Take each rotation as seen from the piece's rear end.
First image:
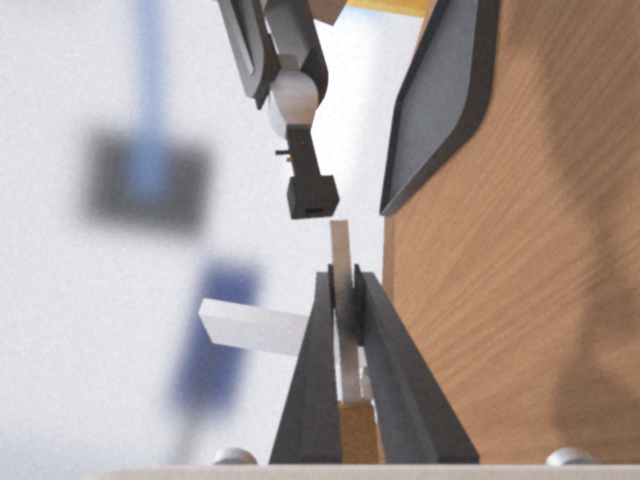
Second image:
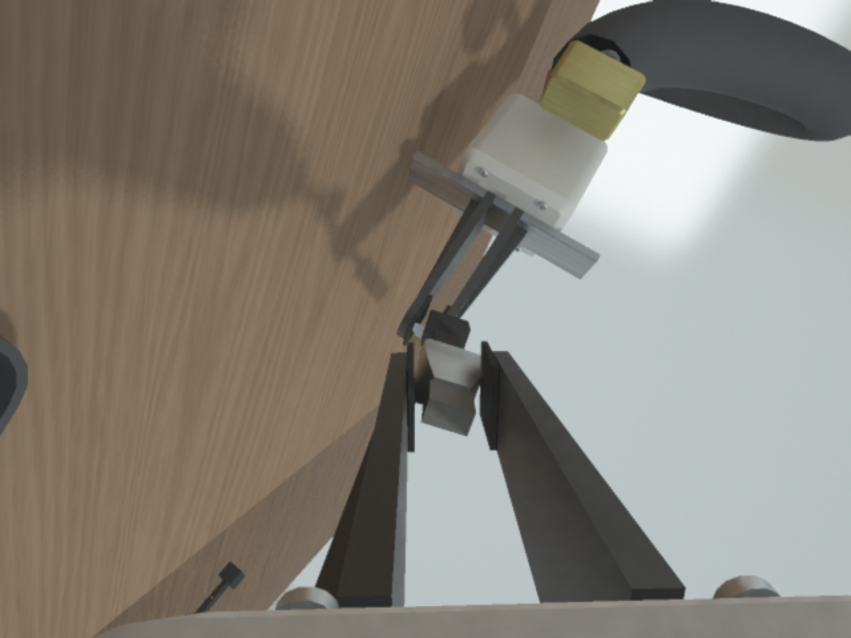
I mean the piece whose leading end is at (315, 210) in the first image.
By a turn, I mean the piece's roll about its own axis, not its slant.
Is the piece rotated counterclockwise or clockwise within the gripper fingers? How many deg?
clockwise, 18°
